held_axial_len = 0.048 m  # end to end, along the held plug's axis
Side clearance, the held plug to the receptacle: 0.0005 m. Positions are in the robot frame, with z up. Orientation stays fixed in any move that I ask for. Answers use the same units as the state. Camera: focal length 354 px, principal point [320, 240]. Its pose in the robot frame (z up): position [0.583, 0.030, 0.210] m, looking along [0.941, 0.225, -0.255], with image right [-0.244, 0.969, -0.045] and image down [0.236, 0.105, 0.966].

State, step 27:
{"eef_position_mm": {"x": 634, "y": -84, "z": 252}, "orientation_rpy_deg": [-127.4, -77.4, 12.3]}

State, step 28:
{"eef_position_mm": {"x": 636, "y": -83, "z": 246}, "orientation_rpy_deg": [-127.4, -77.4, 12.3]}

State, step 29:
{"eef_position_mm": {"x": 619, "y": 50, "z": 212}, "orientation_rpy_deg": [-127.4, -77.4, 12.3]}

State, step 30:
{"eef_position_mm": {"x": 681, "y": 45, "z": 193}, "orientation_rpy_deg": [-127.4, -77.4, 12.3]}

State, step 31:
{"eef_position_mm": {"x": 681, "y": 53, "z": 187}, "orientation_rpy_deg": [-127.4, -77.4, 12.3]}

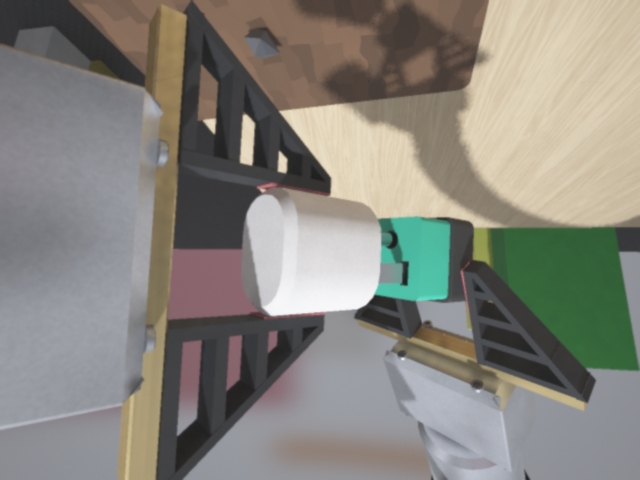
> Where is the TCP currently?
{"x": 681, "y": 53, "z": 187}

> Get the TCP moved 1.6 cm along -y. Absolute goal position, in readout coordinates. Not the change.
{"x": 681, "y": 37, "z": 187}
